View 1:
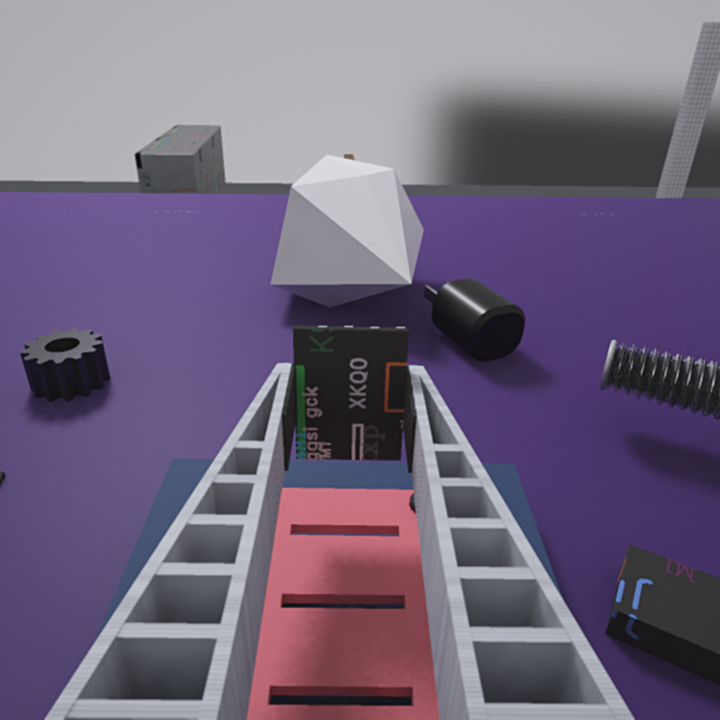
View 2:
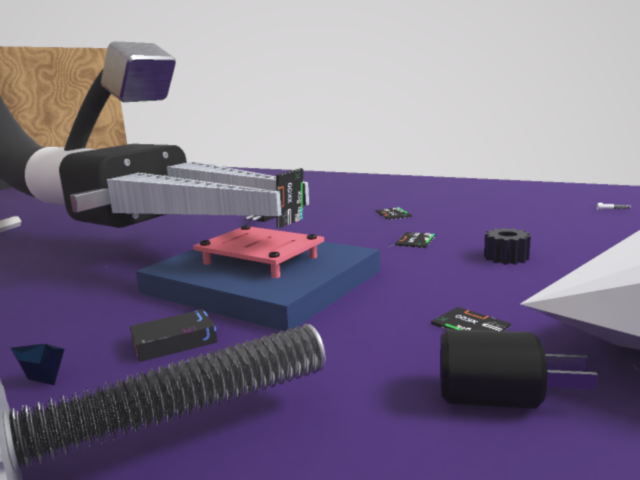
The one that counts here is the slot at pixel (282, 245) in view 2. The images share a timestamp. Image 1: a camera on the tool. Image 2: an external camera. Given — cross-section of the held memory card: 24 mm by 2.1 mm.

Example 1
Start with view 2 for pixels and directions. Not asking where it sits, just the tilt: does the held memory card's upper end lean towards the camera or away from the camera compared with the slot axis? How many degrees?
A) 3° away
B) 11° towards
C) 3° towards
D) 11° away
C
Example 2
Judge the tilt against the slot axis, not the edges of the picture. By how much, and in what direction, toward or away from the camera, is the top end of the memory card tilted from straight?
3° toward the camera
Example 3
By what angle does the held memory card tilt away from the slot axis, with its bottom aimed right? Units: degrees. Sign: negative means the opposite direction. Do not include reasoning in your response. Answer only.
-4
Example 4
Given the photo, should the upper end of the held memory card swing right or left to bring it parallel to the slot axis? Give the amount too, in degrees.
left, 4°
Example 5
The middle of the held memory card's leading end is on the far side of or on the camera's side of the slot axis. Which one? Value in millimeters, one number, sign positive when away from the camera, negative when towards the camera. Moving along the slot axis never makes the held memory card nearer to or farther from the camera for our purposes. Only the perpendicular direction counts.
-5
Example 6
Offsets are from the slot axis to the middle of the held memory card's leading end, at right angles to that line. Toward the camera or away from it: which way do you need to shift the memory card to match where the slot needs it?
Away
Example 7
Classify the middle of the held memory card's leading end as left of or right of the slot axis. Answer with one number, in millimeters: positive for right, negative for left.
6
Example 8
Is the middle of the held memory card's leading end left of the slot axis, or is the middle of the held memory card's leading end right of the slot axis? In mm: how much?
right, 6 mm
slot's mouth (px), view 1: [344, 530]
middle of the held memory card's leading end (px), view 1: [348, 457]
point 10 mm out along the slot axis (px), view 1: [345, 497]
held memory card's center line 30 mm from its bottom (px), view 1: [350, 337]
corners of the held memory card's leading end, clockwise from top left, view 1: [296, 454], [400, 456], [400, 461], [296, 459]
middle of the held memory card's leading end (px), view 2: [289, 223]
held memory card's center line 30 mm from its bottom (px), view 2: [290, 174]
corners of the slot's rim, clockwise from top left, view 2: [267, 250], [291, 239], [296, 240], [271, 251]
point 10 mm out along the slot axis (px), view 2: [281, 230]
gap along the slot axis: 15 mm
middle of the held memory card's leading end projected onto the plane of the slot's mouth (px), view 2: [291, 247]
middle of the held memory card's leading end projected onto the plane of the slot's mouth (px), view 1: [347, 507]
